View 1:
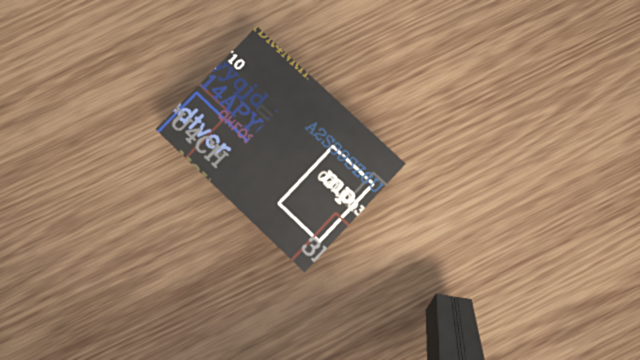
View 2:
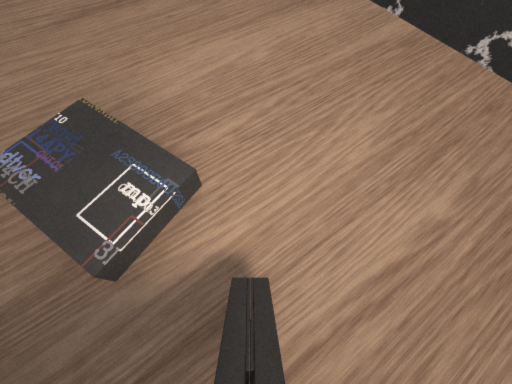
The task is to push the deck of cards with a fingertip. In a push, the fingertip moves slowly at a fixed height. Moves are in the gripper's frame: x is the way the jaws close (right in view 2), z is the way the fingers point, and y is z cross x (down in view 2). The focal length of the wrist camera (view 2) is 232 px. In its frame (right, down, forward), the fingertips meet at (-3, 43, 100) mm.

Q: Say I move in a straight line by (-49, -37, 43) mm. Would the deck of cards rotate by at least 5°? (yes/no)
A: yes

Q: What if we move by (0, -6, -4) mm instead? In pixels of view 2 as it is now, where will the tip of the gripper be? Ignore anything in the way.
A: (250, 288)

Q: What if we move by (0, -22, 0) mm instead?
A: (250, 249)
